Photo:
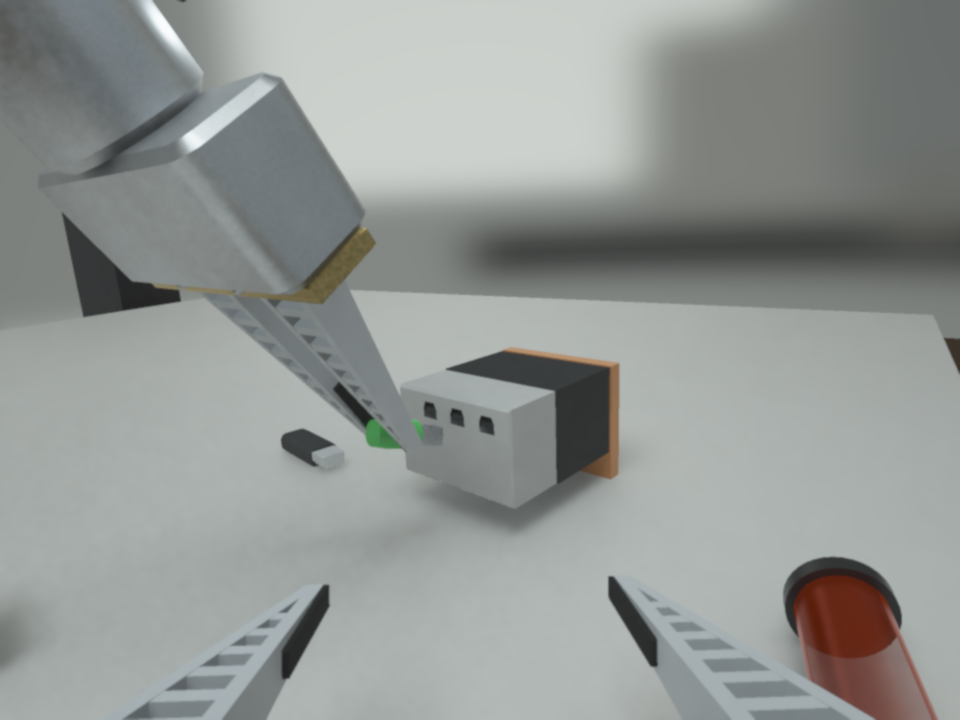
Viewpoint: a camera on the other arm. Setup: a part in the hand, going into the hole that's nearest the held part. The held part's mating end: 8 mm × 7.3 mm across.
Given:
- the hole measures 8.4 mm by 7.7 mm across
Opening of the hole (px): (457, 417)
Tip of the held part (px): (437, 434)
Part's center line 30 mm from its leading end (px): (377, 433)
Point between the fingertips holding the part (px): (397, 442)
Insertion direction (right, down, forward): [0.66, -0.21, 0.72]
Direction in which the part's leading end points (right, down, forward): [0.75, 0.10, 0.66]
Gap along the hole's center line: 1.20 cm
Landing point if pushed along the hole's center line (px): (457, 426)
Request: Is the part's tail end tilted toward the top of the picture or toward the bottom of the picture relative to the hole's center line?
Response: Up
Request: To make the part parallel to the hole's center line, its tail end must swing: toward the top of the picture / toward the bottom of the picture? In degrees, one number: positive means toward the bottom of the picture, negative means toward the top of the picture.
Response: 19
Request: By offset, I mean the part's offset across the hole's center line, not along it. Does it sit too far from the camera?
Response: Yes.
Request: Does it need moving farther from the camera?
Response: No.
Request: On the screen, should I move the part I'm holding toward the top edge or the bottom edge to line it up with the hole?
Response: top
